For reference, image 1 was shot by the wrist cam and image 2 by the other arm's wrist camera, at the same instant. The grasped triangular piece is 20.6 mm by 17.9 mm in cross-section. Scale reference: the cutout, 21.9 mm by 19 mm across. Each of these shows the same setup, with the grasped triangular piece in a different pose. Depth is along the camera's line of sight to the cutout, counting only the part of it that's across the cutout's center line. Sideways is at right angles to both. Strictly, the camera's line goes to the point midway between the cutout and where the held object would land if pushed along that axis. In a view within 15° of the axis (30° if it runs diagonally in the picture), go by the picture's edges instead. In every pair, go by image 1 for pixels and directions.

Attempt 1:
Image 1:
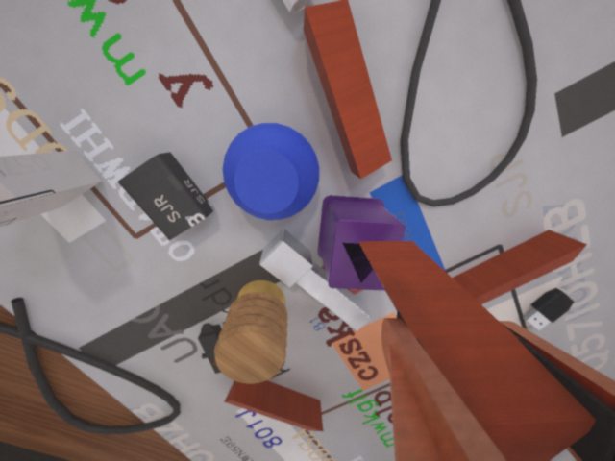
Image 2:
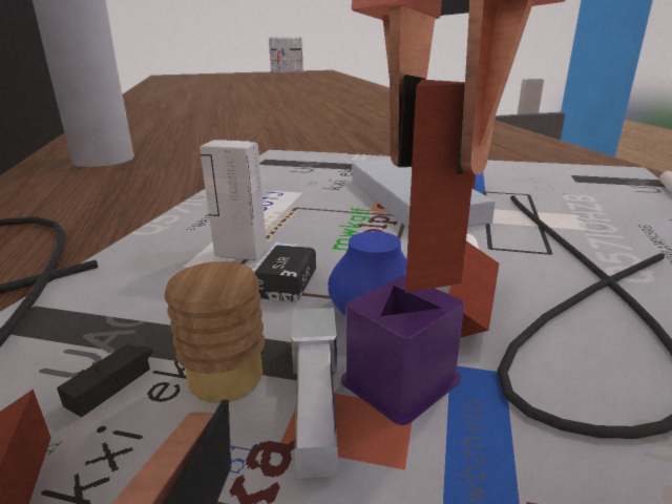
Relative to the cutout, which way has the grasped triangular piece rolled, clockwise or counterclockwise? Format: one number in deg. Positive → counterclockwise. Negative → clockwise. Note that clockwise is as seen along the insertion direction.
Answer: 4

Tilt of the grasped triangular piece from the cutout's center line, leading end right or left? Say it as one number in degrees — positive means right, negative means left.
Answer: 0
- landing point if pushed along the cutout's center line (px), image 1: (377, 246)
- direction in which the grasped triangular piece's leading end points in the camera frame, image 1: [-0.05, -0.34, 0.94]

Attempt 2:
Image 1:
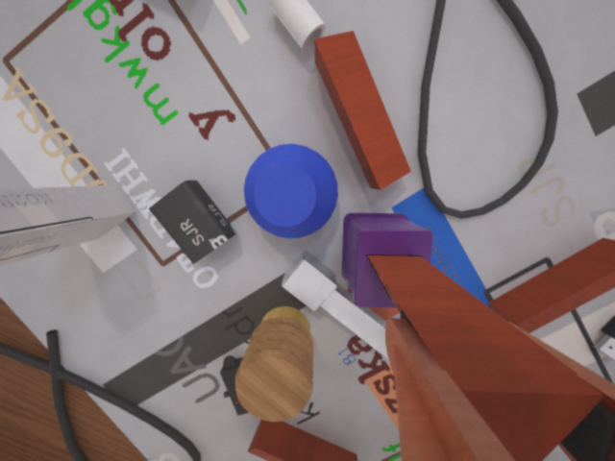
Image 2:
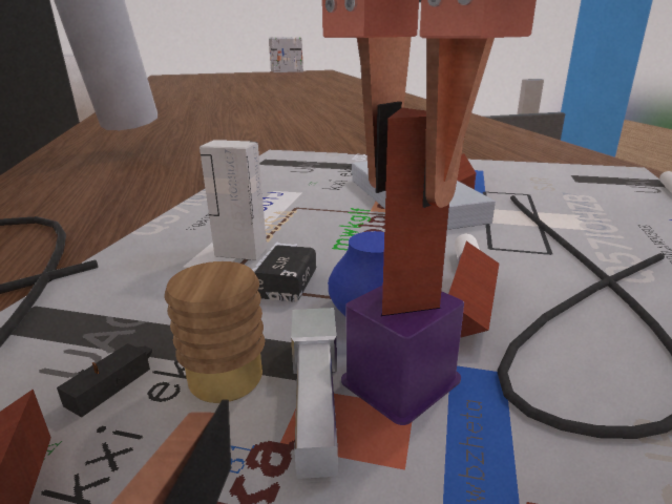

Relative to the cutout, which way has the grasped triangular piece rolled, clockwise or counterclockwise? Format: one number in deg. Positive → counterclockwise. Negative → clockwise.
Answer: 0

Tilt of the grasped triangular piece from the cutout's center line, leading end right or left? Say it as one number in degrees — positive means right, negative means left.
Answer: 0
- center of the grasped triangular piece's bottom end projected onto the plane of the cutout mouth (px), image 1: (392, 270)
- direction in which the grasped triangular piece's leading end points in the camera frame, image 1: [0.03, -0.19, 0.98]
